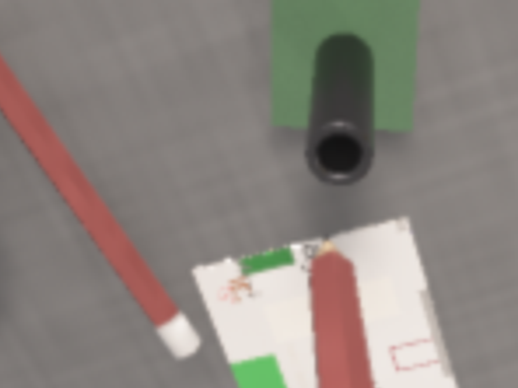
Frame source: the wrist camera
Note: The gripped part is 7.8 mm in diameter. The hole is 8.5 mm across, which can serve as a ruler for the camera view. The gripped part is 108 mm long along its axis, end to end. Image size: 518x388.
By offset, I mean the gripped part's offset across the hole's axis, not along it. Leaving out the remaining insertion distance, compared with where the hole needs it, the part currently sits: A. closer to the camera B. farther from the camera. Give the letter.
A

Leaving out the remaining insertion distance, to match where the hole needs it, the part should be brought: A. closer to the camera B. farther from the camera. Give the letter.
B

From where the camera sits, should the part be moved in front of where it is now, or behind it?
behind

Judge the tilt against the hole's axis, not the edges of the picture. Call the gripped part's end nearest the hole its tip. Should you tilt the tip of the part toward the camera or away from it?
toward

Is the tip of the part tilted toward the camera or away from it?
away

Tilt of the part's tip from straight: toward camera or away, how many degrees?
Away, 9.9°

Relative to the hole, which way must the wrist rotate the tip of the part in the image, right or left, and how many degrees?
Right, 3.4 degrees

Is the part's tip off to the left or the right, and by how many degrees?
The left, 3.4°

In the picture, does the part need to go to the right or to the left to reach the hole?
It needs to go to the right.

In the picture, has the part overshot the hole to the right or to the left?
It has overshot to the left.

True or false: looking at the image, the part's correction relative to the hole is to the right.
True
